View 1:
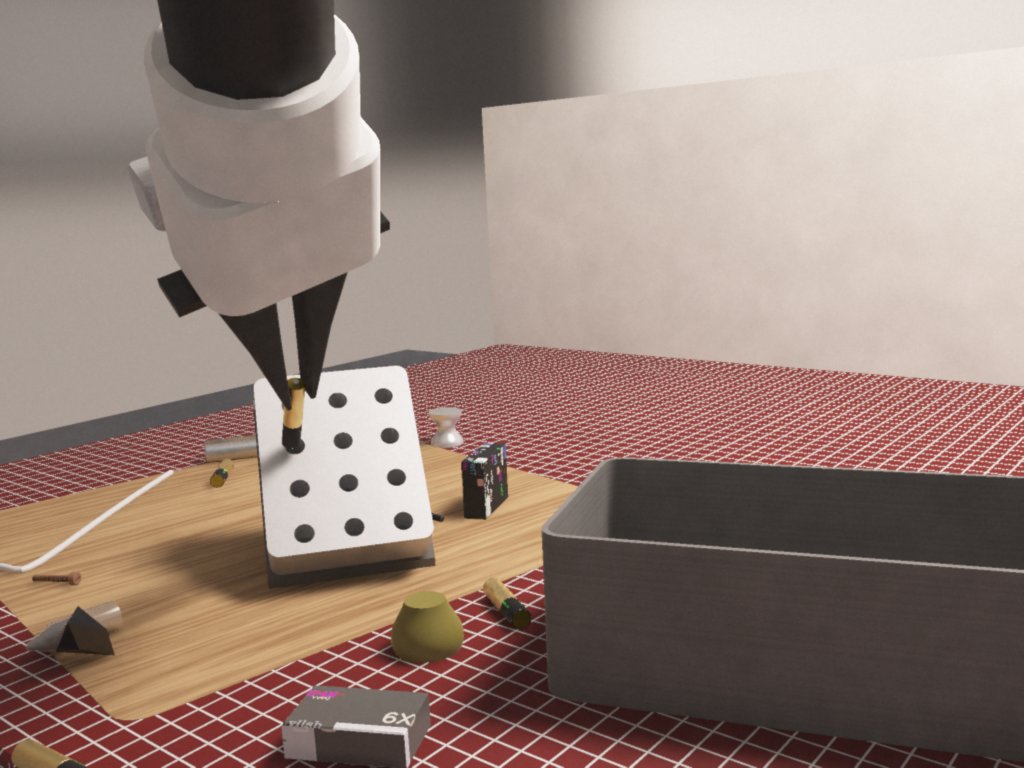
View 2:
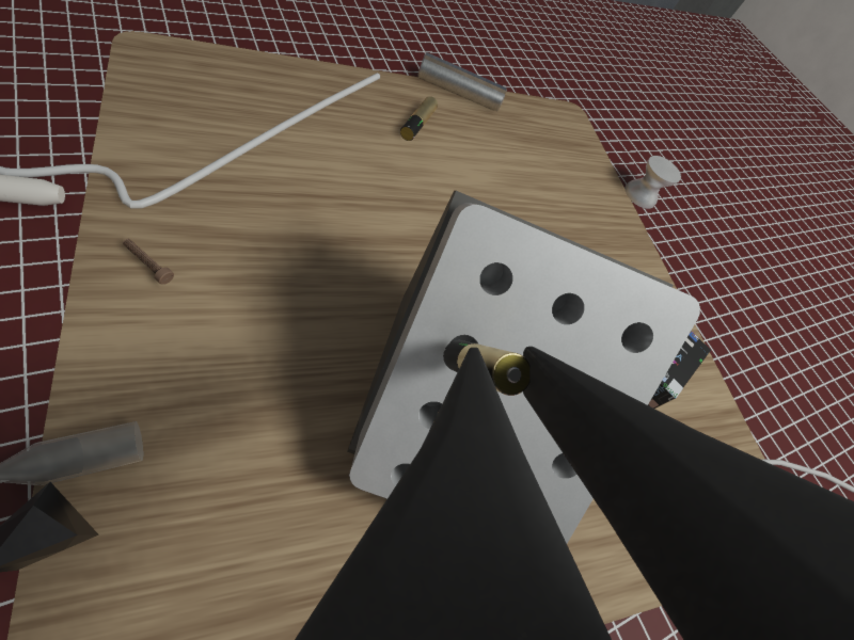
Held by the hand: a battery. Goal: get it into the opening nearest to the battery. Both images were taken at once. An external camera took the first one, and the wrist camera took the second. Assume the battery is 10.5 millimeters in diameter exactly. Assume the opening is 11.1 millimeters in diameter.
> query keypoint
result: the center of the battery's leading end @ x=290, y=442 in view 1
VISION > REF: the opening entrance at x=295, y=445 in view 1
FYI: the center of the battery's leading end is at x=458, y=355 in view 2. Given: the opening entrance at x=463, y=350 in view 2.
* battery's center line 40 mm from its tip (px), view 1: x=295, y=388
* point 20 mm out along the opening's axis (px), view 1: x=293, y=428
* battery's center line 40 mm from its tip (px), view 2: x=506, y=372
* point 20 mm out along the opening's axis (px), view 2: x=469, y=371
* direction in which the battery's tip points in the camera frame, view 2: [-0.23, -0.03, 0.97]
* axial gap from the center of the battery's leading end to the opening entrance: 5.8 mm
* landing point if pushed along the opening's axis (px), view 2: x=456, y=350
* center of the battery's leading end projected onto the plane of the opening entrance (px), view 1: x=291, y=447
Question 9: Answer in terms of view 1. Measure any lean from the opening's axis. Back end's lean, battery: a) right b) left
a
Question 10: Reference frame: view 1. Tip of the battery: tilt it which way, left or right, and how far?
6° to the right
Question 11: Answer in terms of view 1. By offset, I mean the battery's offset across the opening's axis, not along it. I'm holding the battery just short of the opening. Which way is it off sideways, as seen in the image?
Left.
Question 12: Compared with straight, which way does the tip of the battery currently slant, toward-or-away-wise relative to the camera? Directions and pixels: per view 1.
Toward the camera
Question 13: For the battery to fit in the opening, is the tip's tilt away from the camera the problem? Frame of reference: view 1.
No
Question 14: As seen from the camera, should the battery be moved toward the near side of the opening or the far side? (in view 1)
far
